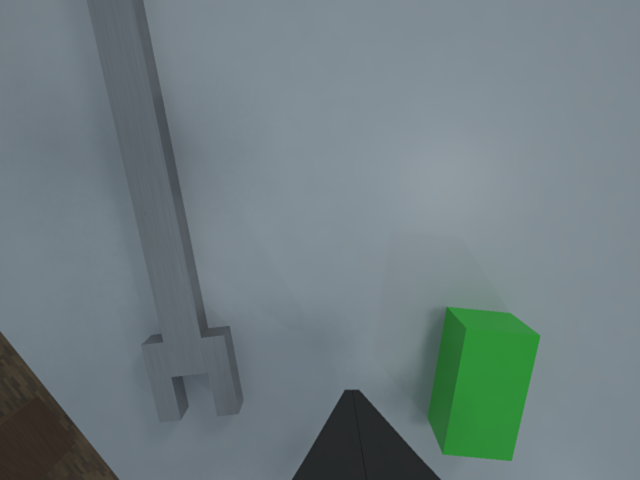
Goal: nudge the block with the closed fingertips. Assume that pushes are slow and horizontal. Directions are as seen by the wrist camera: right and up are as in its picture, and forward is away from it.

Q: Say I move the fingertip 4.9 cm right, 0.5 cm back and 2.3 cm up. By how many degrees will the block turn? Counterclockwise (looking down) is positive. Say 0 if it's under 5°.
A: -30
